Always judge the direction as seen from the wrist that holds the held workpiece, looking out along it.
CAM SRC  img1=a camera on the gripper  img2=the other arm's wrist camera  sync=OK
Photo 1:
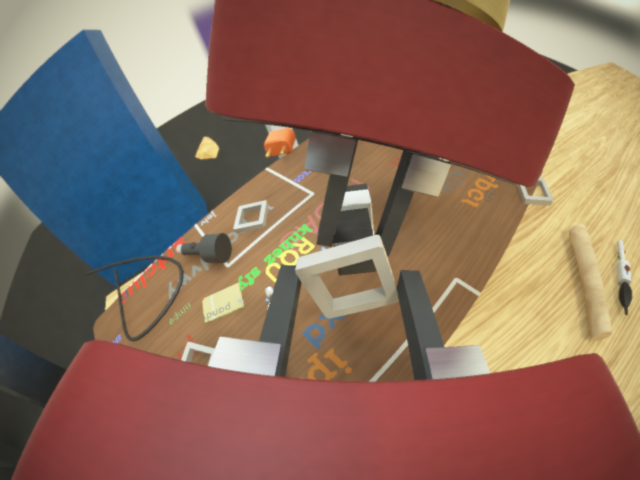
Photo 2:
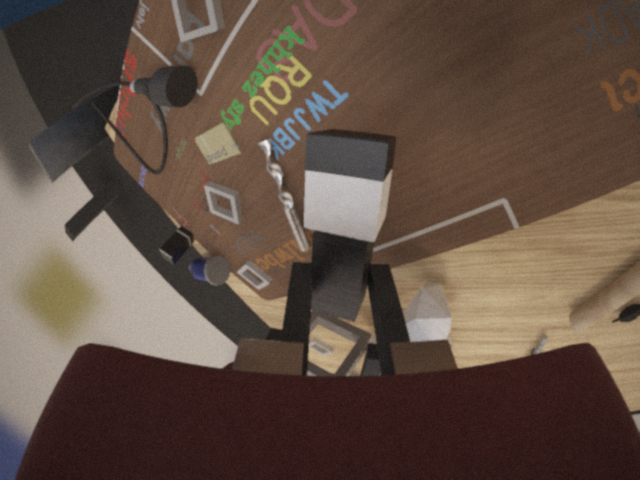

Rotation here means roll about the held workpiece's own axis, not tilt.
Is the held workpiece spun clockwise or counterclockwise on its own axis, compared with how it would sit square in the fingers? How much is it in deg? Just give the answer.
23° counterclockwise
